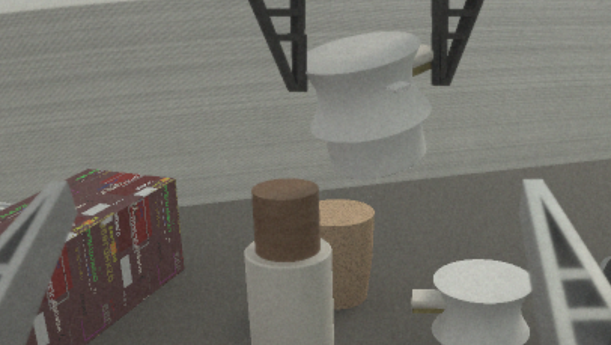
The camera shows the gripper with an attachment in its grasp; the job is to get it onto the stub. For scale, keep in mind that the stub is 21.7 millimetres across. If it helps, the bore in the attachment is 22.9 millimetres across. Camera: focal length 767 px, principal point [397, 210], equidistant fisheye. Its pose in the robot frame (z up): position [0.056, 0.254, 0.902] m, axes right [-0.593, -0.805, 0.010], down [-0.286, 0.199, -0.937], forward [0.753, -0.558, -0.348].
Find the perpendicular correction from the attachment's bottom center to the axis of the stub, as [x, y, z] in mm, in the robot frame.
[13.2, 27.5, 0.0]
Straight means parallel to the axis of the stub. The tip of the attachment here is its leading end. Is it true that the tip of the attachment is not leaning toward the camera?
Yes
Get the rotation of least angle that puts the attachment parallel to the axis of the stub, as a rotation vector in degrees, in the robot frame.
[13, 1, 0]
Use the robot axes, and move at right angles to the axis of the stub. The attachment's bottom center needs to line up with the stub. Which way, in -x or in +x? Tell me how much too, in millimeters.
+x, 13.2 mm
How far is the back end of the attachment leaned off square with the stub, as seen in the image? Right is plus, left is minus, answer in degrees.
-11°
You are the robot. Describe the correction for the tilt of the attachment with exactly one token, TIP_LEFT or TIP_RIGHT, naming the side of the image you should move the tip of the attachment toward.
TIP_LEFT
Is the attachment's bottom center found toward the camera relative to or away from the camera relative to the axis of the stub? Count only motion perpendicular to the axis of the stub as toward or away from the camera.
Away
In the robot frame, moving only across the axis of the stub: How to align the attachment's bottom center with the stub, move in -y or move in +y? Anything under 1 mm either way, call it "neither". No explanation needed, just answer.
+y
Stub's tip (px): [285, 188]
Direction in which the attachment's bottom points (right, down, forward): [0.17, 0.86, 0.48]
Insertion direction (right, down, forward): [-0.01, 0.94, 0.35]
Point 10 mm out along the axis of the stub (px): [283, 158]
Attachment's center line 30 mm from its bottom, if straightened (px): [379, 64]
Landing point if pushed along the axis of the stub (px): [378, 183]
